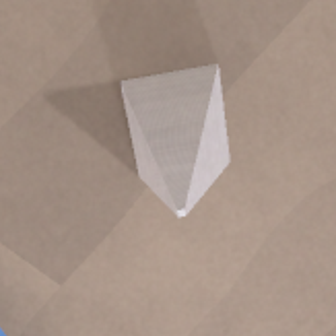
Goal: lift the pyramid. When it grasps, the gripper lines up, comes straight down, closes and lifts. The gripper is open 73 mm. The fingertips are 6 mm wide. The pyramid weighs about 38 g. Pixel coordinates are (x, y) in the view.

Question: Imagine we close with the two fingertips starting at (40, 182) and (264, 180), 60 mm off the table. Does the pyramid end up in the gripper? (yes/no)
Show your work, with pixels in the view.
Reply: Way in: clear.
The fingers overlap it by 25 mm from their tips.
Width at the pads: 13 mm
Once gripped, the pads press on it about 15° from head-on.
Weight: about 38 g
Center of mass: (177, 142), 0 mm horizontally from the middle of where it's gripped
The pads can hold that.
Answer: yes
